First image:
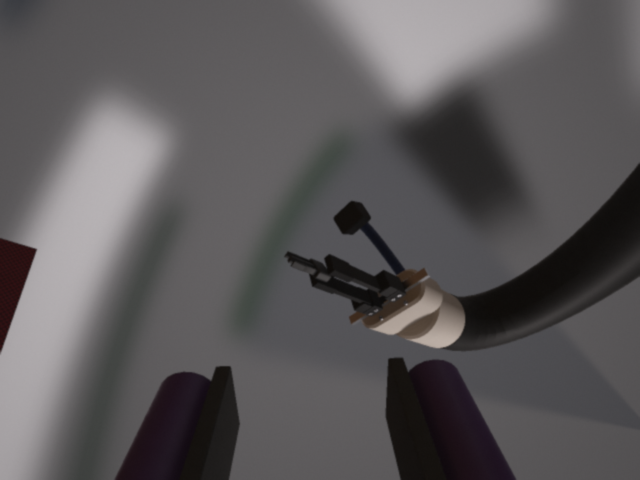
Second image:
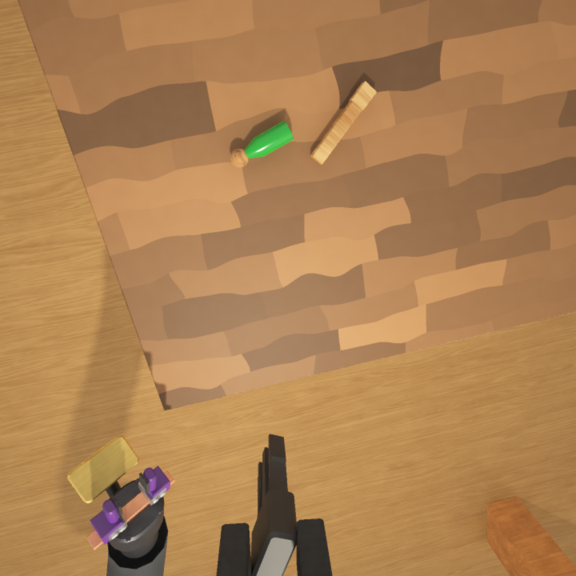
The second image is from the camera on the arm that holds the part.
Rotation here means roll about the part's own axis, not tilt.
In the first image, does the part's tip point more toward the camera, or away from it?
Toward
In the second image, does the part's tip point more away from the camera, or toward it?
Away
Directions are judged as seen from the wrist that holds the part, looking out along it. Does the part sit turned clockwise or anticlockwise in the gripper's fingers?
Clockwise
